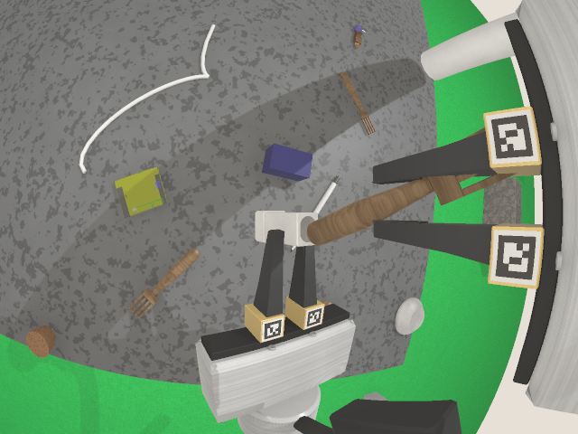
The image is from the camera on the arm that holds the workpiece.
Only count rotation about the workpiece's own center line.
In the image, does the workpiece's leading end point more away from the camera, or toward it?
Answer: Away

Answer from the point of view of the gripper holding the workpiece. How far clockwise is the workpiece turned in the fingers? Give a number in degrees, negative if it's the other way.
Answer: -19

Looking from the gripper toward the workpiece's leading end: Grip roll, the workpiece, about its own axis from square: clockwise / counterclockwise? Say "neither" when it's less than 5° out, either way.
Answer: Counterclockwise

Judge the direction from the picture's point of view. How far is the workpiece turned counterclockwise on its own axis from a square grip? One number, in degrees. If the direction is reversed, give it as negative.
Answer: 19

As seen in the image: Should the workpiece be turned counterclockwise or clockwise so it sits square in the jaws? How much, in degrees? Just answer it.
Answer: Clockwise, 19°
